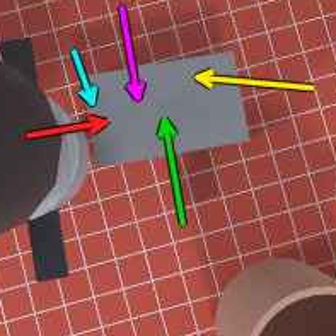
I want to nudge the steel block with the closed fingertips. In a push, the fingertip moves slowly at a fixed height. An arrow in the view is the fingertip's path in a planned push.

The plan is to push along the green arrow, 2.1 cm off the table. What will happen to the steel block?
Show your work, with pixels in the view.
The push goes from [183, 224] to [164, 120].
In the view, it goes mostly up.
The center of mass is at [164, 111].
The push's line passes through the center of mass.
Pushing up, through the center of mass, slides it with almost no turn.
Answer: It slides along with almost no turn.
